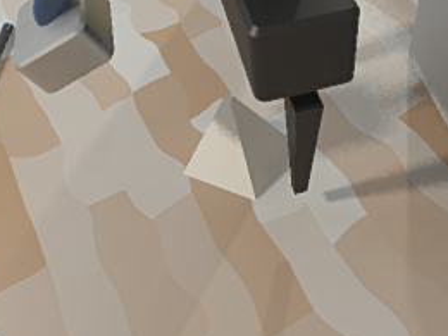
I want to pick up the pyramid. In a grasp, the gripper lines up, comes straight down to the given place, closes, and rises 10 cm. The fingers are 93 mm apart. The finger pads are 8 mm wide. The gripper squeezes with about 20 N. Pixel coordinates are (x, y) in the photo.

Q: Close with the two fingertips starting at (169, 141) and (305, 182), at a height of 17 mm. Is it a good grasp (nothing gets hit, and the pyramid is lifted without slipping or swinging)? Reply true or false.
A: true
